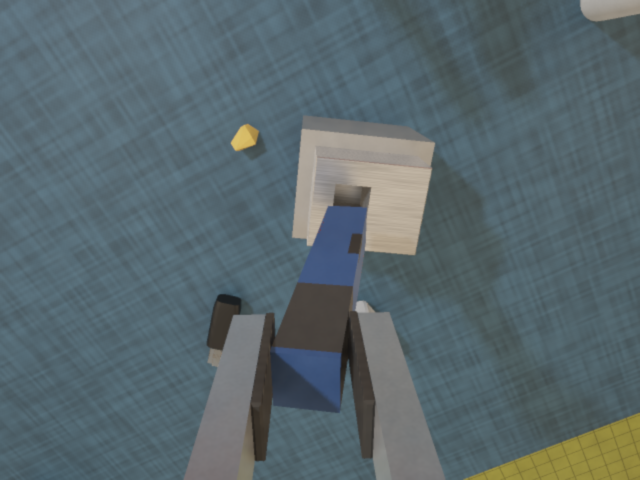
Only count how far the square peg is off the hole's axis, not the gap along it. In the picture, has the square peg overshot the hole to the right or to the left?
It has overshot to the left.
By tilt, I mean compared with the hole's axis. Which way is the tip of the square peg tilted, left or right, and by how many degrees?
Right, 11 degrees
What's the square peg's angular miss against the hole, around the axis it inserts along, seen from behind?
6 degrees counterclockwise
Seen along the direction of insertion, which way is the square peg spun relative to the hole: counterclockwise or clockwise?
It's spun counterclockwise.
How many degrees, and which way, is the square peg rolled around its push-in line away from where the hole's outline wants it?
6° counterclockwise.
